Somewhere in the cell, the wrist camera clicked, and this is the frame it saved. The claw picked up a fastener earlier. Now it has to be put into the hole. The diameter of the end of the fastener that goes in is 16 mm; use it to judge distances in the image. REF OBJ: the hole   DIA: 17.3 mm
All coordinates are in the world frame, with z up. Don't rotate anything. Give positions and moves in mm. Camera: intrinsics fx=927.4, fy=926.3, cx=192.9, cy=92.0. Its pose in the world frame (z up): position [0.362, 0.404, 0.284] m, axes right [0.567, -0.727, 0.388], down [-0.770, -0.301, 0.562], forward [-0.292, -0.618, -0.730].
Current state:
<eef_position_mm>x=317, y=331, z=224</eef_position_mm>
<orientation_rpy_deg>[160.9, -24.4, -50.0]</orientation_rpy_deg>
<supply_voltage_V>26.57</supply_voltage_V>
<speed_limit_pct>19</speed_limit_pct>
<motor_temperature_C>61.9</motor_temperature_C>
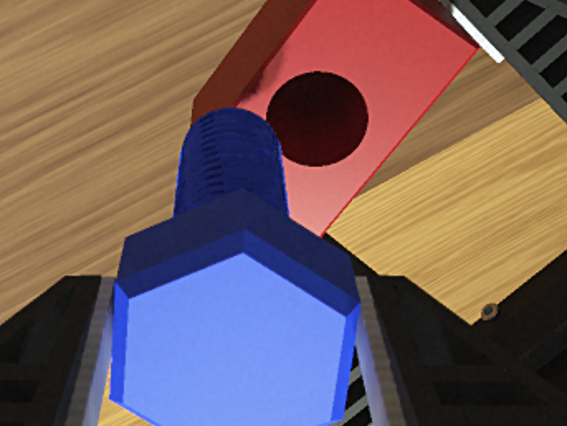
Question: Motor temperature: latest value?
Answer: 61.9 C
